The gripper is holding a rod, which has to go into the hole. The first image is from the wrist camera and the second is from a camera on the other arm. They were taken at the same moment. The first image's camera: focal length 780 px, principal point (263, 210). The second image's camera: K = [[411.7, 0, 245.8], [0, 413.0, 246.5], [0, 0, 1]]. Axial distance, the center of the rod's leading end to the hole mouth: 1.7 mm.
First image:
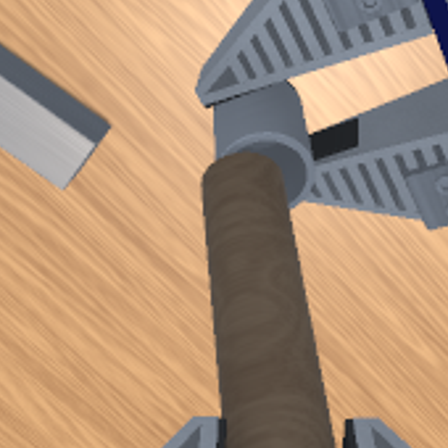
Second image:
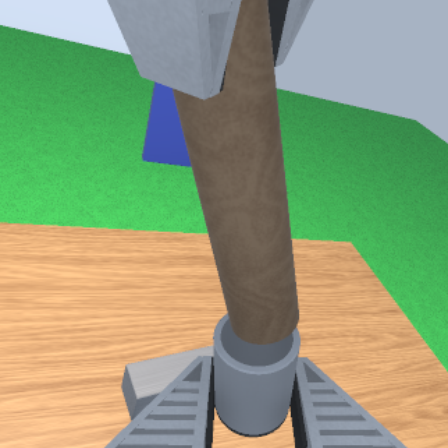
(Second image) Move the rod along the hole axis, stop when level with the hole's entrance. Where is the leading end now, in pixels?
(264, 321)

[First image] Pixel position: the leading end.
(242, 183)

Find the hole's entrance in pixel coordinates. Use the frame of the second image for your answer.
(256, 335)

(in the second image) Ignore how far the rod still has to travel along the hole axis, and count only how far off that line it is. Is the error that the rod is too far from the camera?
Yes

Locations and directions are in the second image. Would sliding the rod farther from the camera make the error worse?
Yes

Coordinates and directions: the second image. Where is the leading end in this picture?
(264, 317)

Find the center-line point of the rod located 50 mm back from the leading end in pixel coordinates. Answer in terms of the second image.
(230, 120)

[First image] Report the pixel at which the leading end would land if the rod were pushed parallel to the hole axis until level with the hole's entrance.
(241, 178)

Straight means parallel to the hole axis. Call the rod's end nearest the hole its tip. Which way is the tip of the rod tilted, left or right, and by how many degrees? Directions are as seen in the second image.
Right, 10 degrees

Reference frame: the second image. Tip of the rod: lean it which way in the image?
Left

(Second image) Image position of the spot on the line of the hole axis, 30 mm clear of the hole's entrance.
(264, 235)

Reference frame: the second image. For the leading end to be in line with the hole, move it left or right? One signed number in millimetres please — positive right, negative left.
-1.5

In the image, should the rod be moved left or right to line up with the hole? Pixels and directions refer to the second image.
Left

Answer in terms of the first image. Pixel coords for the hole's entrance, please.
(265, 177)

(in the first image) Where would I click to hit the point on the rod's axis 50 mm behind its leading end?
(272, 394)

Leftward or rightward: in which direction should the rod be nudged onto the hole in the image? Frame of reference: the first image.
Rightward

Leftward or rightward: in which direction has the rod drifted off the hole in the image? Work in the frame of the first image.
Leftward
